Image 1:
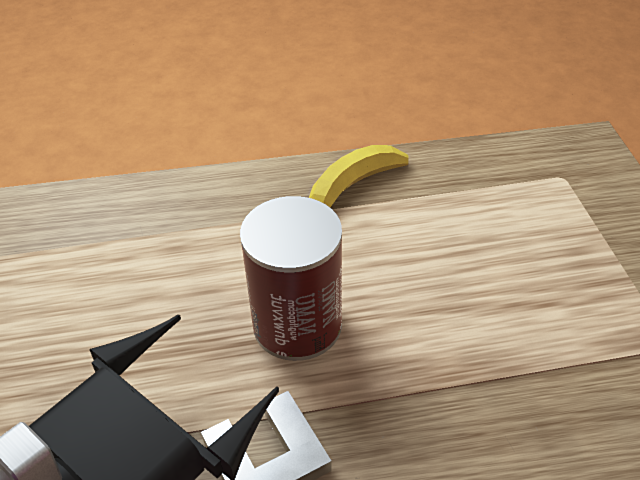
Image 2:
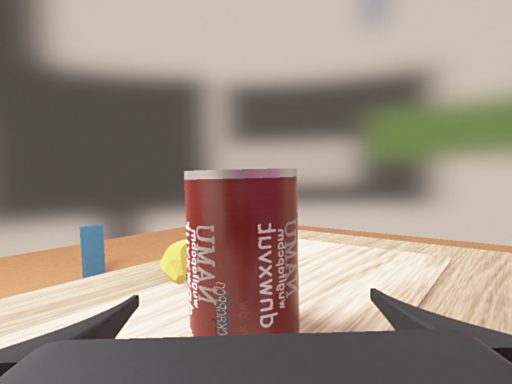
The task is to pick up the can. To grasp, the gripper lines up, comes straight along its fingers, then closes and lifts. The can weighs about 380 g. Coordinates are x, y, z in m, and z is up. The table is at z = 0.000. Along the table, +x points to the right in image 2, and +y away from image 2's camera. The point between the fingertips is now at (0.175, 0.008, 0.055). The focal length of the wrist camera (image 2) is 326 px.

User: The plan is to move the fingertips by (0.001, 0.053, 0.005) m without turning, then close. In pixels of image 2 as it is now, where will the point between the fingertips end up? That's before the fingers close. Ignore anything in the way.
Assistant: (256, 254)

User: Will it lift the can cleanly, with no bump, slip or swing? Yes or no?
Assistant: No

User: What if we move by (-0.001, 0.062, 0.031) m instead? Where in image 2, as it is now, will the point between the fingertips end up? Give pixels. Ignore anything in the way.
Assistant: (251, 208)

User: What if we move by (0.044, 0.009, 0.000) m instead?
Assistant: (352, 287)
